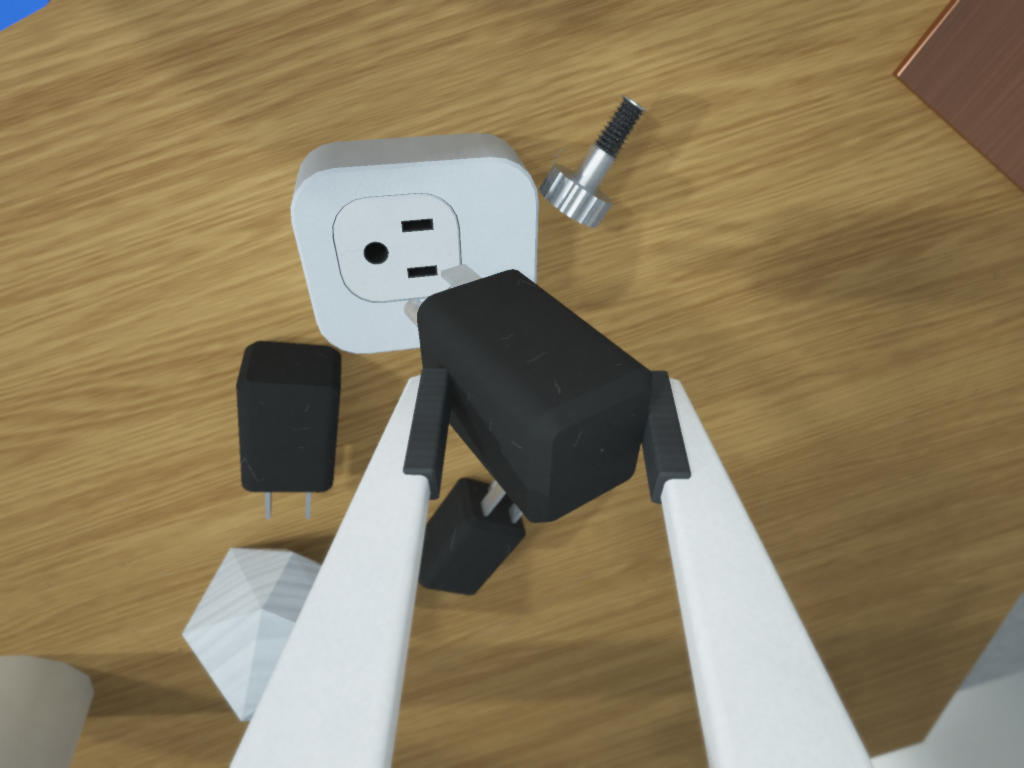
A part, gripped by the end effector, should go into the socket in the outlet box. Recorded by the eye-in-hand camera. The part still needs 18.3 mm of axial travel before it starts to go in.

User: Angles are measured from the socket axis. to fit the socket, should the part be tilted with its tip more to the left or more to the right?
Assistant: right
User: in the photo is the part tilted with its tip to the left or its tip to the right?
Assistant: left
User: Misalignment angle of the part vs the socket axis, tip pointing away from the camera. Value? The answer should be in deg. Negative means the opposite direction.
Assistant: -2.5
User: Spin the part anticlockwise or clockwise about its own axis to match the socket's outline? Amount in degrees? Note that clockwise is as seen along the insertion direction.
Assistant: Clockwise, 0.3°
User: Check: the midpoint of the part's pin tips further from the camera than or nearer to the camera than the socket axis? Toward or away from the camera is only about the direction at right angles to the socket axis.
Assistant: Further
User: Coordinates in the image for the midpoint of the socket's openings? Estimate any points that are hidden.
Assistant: [399, 251]
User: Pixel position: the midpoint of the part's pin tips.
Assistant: [434, 299]
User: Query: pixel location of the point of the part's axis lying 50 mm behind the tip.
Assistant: [562, 423]
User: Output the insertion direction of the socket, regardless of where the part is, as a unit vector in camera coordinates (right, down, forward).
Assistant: [-0.20, -0.62, 0.76]
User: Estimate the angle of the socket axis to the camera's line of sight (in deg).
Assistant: 25.7°
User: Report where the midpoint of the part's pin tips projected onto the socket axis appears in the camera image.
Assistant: [404, 286]
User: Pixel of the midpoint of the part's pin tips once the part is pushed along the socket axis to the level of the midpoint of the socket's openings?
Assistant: [427, 263]
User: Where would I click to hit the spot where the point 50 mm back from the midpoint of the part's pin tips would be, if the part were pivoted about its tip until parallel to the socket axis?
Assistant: [464, 446]
